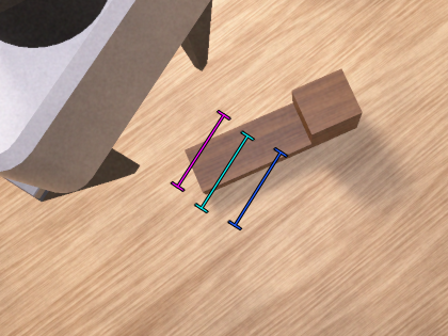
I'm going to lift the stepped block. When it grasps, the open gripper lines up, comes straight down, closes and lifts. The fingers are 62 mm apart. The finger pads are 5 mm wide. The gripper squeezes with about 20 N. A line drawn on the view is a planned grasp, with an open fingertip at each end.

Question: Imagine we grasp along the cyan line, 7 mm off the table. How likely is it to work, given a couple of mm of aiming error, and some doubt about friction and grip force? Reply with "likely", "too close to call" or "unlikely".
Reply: unlikely
